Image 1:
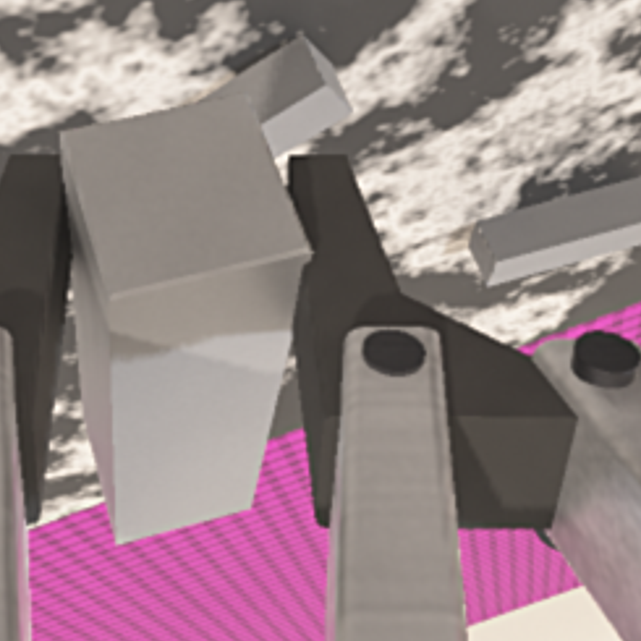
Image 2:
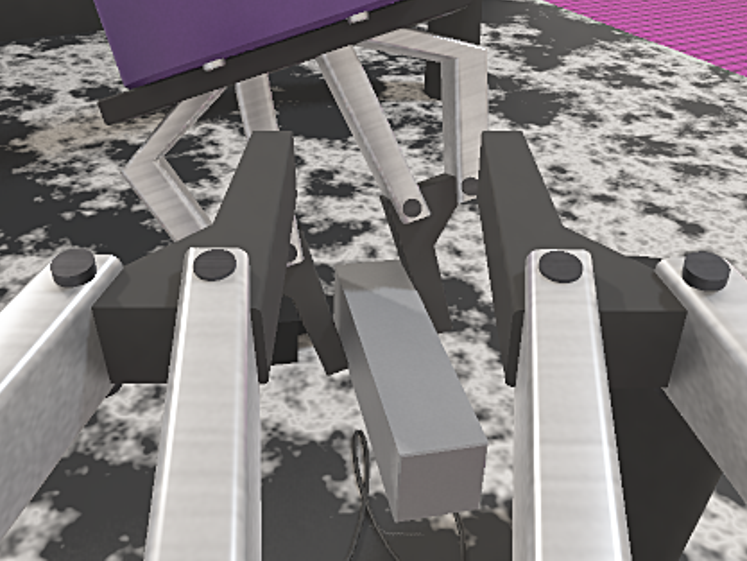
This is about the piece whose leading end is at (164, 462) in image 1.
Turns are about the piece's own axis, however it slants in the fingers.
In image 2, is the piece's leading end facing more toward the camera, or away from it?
Toward
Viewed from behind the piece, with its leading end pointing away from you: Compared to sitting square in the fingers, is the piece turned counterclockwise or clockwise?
Counterclockwise
